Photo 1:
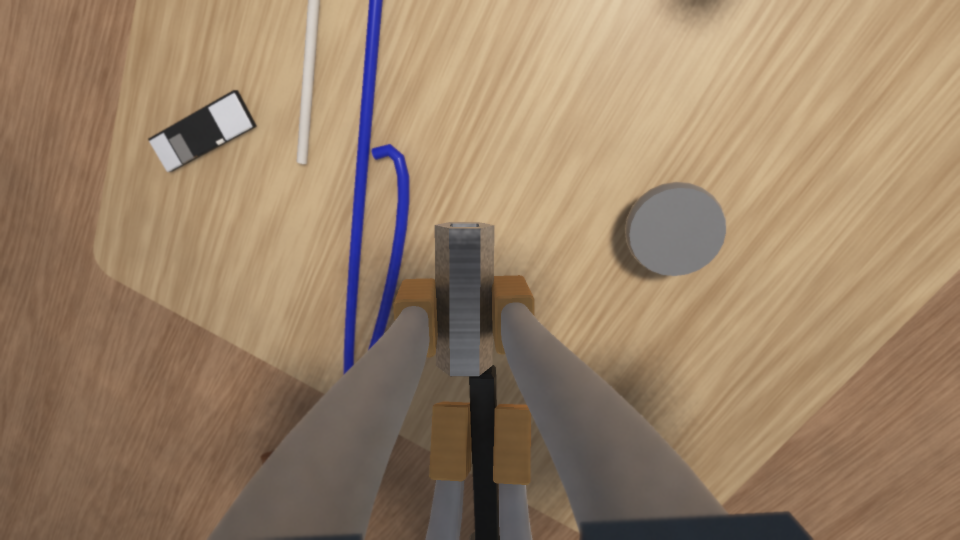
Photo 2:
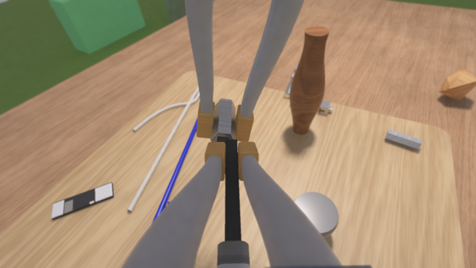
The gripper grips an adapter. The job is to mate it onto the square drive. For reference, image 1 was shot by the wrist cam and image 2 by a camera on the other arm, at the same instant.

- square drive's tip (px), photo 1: [482, 369]
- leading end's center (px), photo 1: [464, 366]
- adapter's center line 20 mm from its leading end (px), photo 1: [464, 289]
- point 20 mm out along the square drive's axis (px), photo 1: [480, 294]
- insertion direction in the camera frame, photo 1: [0.03, 0.96, 0.29]
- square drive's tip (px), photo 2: [231, 142]
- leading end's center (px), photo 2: [223, 141]
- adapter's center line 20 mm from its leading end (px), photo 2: [224, 120]
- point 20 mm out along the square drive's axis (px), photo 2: [230, 119]
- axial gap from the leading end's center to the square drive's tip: 0.7 mm
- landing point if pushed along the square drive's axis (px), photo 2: [222, 142]
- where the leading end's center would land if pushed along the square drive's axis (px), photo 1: [464, 369]
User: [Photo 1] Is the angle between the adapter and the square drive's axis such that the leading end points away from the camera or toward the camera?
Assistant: toward
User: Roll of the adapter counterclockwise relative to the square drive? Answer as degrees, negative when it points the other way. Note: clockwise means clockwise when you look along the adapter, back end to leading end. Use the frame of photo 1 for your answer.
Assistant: 8
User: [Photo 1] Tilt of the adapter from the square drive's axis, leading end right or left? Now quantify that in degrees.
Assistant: left, 2 degrees
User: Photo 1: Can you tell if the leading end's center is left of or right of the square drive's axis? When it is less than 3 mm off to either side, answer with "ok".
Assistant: left
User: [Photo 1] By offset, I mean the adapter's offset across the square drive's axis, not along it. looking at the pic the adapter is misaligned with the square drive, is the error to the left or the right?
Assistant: to the left
